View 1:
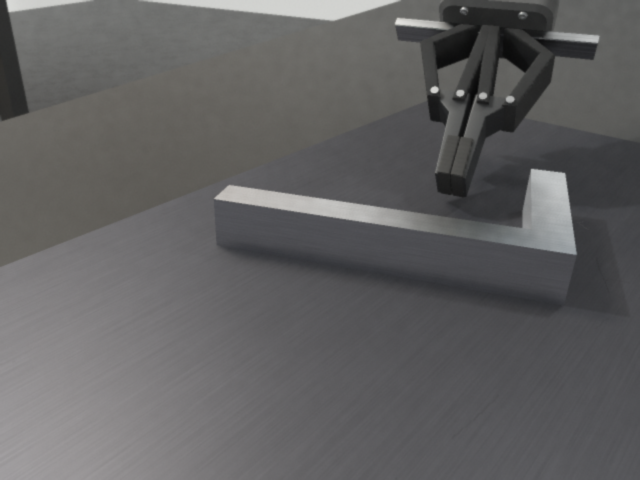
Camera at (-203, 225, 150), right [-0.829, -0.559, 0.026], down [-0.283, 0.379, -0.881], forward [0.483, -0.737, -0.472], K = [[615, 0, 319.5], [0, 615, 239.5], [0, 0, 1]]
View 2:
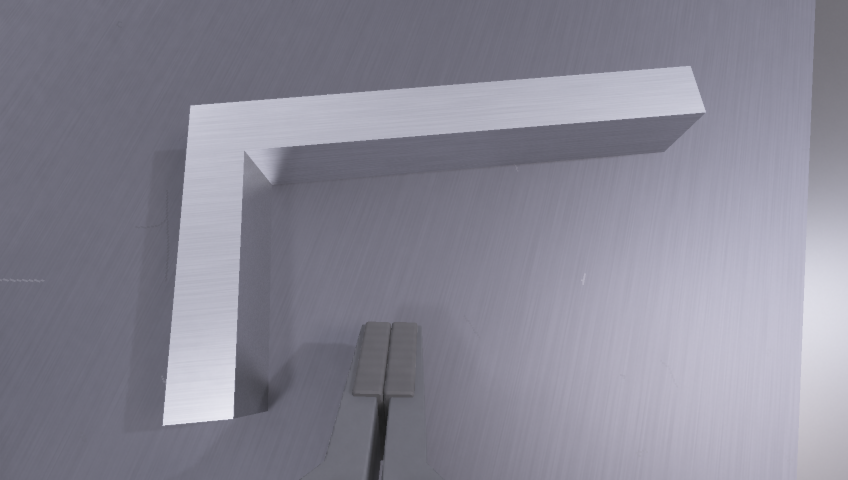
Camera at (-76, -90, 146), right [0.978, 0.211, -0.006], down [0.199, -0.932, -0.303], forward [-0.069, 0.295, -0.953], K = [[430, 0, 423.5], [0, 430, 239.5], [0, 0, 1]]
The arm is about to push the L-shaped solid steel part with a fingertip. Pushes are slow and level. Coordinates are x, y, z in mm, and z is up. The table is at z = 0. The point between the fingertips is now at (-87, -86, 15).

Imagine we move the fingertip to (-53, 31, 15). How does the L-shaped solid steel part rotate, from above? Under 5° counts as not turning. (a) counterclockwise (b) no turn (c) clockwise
a
